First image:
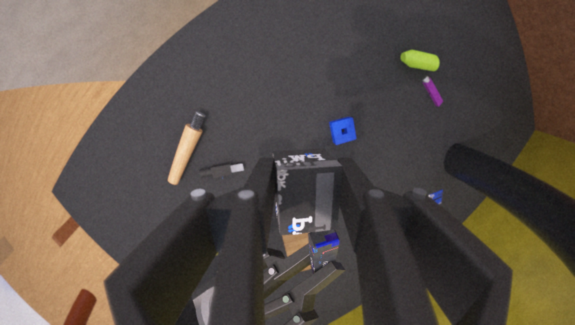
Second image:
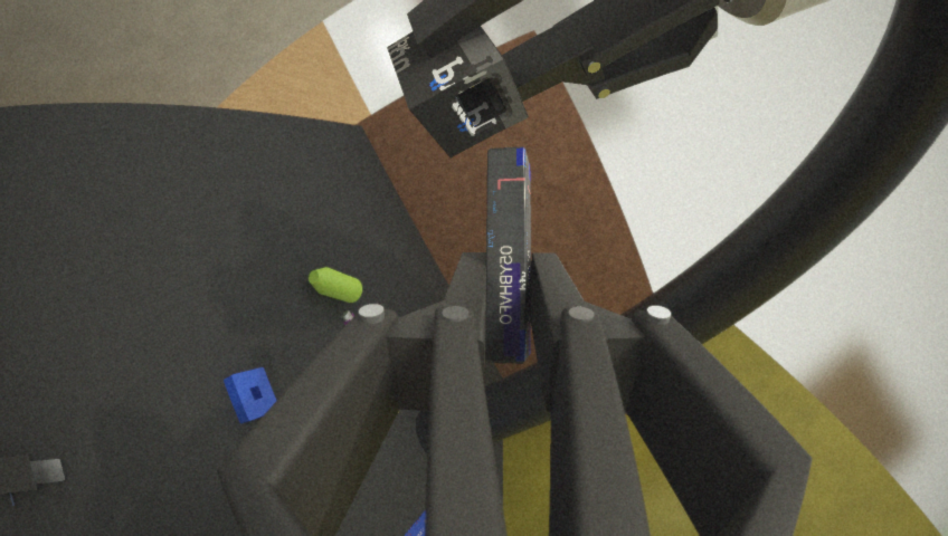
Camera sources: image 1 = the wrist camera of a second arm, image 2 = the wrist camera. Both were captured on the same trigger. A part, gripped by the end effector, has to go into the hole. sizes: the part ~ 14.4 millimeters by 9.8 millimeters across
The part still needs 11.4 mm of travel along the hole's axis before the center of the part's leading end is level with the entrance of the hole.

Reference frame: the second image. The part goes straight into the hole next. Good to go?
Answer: No. Swing the part's rear end 25° right and 10° to the near side, pivoting on its tip. Roll it 5° counterclockwise, as seen from its rear end. Move the part 10 mm to the near side. Then slide it straight in.

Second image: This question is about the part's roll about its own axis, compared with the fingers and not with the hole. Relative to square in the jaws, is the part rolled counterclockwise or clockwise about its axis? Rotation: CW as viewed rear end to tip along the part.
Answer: counterclockwise
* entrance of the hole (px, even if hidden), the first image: (304,220)
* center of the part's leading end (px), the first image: (323,236)
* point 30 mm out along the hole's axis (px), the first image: (303,264)
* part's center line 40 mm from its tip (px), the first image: (322,262)
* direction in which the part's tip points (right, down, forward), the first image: [-0.08, -0.70, -0.71]
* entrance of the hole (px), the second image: (483,107)
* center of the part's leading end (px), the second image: (509,156)
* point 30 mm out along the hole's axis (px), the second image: (529,194)
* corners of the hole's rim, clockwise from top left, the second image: (455,99), (492,80), (509,114), (476,131)
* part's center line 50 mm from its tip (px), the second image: (509,343)
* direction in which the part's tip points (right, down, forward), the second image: [0.01, -1.00, 0.09]
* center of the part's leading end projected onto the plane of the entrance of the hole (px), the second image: (494,128)
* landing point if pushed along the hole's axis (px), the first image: (324,218)

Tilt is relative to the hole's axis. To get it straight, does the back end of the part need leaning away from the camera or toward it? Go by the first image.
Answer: Toward the camera

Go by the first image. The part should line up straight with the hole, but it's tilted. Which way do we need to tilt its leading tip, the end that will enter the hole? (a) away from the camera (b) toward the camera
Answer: a
